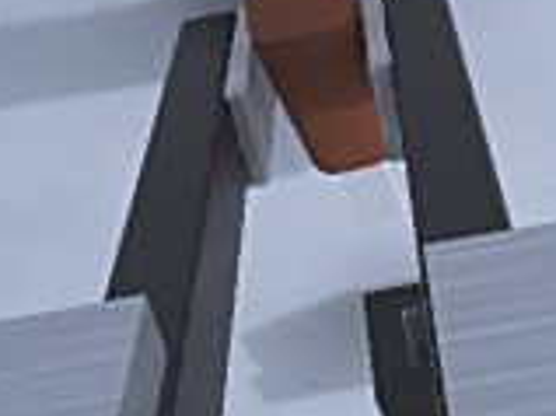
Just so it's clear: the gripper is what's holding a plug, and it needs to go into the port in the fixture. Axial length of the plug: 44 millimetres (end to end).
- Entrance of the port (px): (424, 334)
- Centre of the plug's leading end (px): (379, 188)
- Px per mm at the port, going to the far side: 5.1
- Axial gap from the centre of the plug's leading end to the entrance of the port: 42.7 mm
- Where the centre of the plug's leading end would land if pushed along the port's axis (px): (422, 319)
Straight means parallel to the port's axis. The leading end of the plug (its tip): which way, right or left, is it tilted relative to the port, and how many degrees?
Right, 4°
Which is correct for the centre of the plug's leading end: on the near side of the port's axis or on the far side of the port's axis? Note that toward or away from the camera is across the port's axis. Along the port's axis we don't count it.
Far side
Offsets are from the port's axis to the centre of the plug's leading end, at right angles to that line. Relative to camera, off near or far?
Far
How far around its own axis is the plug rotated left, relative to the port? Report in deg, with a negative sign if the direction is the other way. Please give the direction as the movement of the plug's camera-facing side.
0
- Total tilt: 4°
